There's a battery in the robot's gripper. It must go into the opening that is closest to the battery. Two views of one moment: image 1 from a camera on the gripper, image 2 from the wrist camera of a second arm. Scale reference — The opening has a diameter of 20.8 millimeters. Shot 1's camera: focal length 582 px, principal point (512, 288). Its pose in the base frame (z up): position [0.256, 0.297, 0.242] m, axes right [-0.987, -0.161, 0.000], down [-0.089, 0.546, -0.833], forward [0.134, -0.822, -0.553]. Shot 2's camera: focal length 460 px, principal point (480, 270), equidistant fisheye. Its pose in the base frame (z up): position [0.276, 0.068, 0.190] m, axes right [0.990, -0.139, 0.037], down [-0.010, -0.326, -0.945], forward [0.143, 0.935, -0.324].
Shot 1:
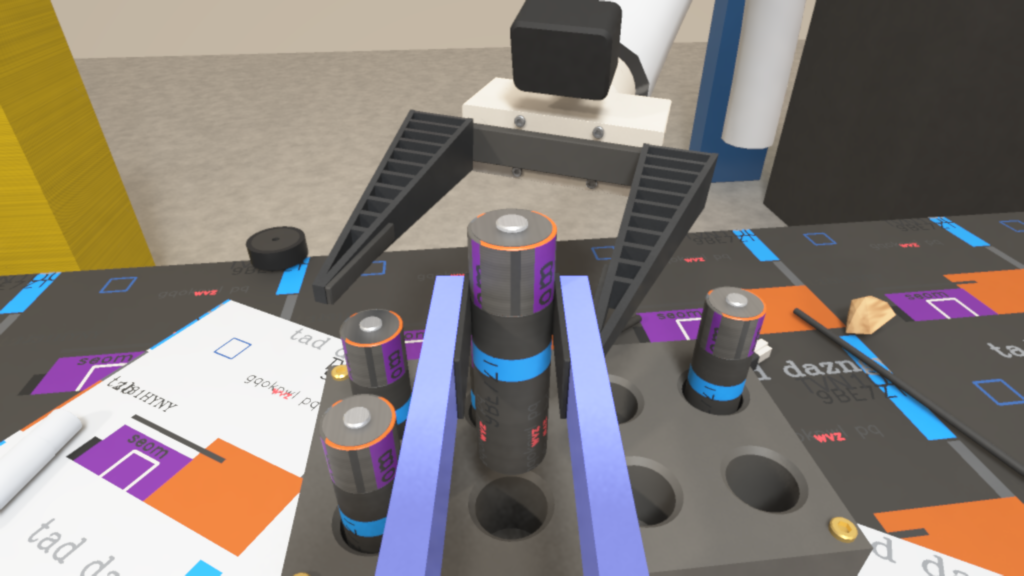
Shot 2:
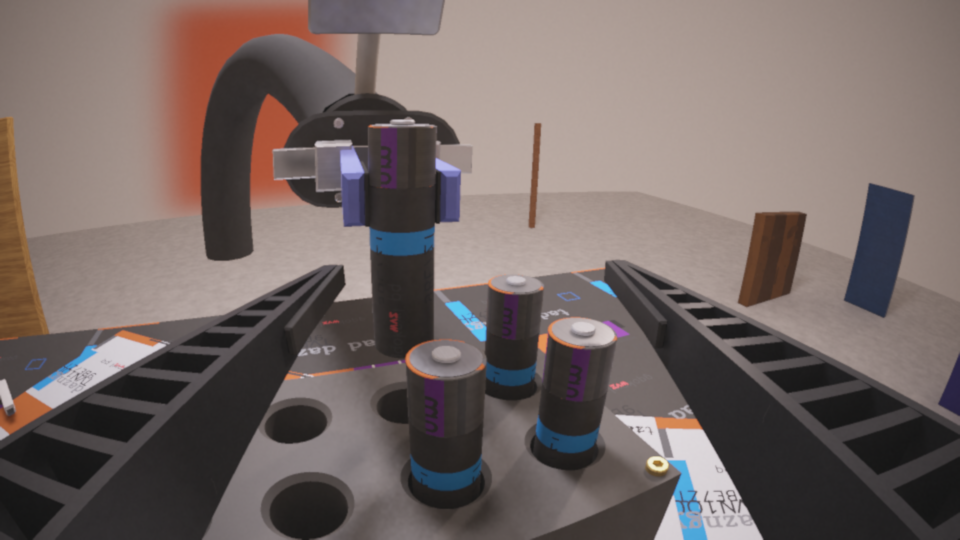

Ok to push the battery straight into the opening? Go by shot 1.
Yes. It's lined up and straight, so slide it straight in.
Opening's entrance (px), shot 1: (511, 502)
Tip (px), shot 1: (512, 447)
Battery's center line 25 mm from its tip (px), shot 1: (512, 375)
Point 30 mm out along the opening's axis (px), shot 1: (511, 428)
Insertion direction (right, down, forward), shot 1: [0.00, 0.83, 0.55]
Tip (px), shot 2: (404, 344)
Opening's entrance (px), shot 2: (407, 401)
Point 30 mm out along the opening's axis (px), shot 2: (403, 319)
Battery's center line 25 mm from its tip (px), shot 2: (402, 267)
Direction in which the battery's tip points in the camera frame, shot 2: [-0.04, 0.94, 0.33]
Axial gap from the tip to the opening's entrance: 22 mm
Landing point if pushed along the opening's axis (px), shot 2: (407, 402)
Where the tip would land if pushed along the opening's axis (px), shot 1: (512, 500)
